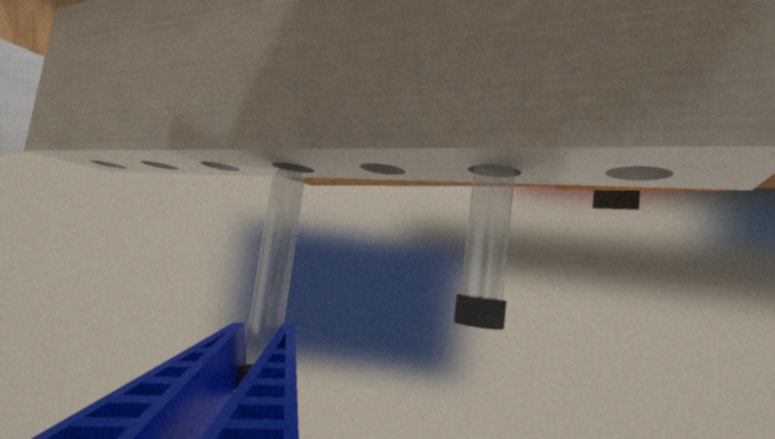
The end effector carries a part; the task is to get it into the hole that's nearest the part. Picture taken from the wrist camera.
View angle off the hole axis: 79°
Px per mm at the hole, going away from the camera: 0.7

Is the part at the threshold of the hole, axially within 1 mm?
Yes
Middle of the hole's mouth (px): (293, 167)
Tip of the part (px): (290, 167)
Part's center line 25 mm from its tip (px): (276, 255)
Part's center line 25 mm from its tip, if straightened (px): (276, 255)
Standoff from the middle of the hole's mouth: 0.2 mm

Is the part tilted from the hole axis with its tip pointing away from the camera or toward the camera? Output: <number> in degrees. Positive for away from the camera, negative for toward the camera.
0
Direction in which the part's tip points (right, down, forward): [0.12, -0.99, 0.11]
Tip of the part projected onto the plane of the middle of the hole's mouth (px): (290, 167)
